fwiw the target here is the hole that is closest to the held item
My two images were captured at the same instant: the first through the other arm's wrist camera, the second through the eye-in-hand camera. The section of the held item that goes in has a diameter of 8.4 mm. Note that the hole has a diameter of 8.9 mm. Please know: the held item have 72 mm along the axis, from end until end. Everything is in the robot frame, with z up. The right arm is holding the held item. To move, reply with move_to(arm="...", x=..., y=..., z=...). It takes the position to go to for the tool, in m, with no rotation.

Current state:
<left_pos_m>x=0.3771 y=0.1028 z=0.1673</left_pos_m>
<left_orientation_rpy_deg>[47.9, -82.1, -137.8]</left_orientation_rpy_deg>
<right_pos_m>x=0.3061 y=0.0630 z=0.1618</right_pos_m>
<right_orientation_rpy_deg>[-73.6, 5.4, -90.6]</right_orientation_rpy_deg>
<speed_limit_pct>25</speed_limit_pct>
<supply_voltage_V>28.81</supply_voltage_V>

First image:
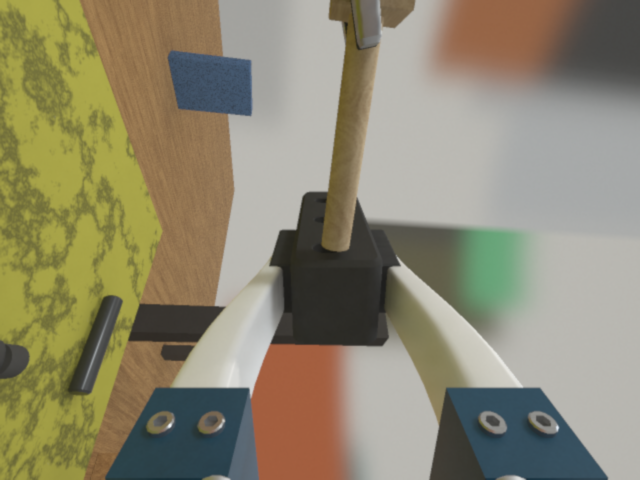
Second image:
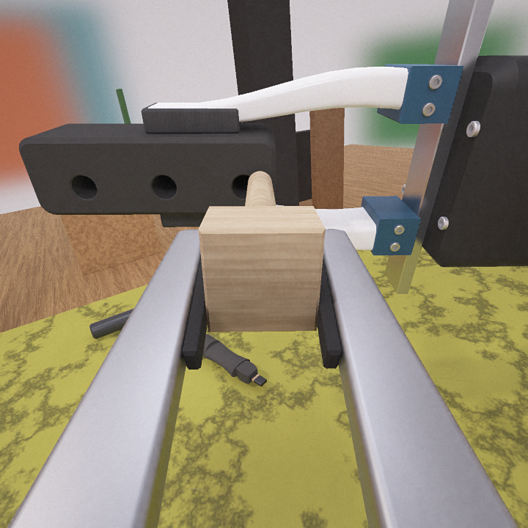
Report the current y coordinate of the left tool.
0.1028
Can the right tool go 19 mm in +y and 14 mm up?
move_to(arm="right", x=0.3061, y=0.0820, z=0.1758)
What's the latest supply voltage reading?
28.81 V
